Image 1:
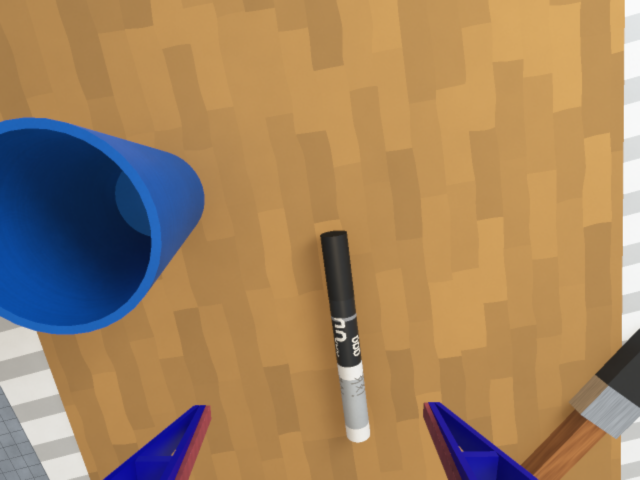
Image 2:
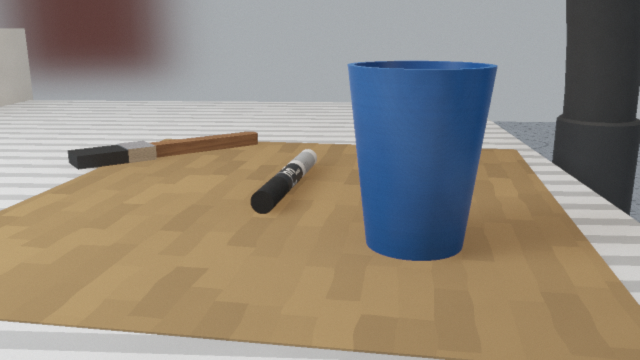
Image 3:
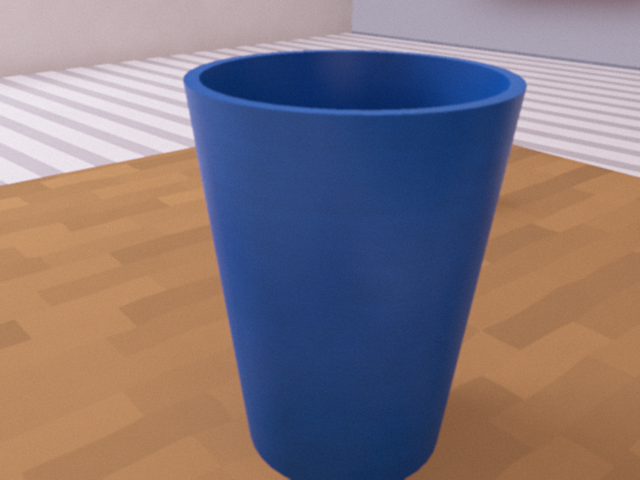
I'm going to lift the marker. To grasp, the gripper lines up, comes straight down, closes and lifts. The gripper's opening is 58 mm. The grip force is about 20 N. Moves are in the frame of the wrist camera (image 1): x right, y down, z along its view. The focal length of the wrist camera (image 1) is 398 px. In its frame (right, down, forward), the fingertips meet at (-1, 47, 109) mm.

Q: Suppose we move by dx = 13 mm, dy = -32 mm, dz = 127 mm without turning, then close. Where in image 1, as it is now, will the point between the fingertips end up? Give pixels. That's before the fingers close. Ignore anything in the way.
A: (341, 264)

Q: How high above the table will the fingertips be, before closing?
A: 14 mm

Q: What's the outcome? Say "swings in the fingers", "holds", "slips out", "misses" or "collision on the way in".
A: slips out

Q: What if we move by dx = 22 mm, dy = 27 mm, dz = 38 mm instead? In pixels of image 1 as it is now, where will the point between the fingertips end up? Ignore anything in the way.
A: (377, 440)

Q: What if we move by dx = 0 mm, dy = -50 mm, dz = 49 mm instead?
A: (318, 232)

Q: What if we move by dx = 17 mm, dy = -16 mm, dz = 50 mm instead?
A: (359, 316)

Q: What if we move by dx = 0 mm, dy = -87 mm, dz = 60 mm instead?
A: (318, 146)
